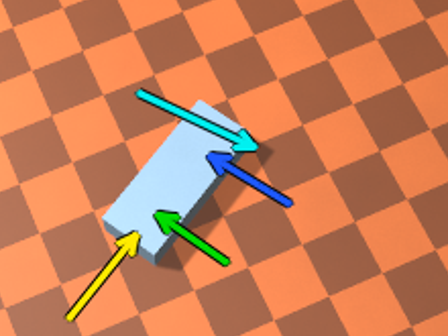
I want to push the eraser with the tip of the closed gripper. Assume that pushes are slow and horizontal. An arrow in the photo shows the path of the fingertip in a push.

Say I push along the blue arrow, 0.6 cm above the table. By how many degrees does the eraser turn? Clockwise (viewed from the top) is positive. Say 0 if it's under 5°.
-23
